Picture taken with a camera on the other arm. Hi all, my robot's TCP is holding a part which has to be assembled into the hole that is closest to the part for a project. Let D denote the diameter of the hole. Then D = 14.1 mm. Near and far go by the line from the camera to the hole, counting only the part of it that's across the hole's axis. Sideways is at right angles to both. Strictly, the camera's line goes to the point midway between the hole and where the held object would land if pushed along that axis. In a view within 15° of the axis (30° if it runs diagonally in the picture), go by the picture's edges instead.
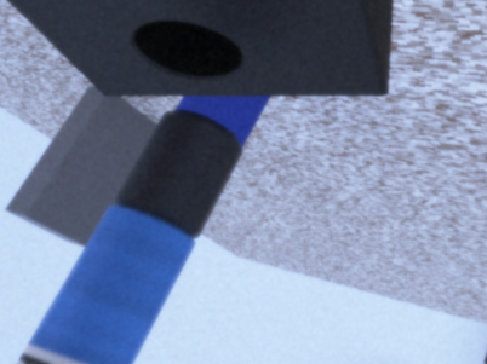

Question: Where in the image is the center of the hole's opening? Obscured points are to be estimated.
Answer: [189, 52]

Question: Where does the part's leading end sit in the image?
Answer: [206, 128]

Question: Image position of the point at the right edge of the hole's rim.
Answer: [241, 64]

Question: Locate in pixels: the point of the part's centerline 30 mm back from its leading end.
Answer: [86, 347]

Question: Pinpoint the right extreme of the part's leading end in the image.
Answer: [238, 143]

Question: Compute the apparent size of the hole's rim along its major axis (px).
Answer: 110 px

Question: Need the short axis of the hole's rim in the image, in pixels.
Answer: 52 px

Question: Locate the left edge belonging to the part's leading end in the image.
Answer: [174, 113]

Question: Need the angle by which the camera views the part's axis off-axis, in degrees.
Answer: 71.9°

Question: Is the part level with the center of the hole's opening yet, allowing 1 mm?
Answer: No

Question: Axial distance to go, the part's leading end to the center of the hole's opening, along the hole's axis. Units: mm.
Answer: 11.9 mm

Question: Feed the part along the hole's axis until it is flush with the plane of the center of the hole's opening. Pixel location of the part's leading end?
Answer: [219, 52]

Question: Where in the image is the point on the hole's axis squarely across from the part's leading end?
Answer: [175, 129]

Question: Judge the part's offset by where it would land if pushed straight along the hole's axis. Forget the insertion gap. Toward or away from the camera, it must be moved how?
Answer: Away from the camera

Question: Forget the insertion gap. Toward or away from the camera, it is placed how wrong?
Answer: Too much toward the camera

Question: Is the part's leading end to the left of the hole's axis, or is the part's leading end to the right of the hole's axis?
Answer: Right

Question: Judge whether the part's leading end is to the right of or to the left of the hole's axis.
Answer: Right

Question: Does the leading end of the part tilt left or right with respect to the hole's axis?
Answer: Right

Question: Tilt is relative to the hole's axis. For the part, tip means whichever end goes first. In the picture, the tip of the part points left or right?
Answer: right
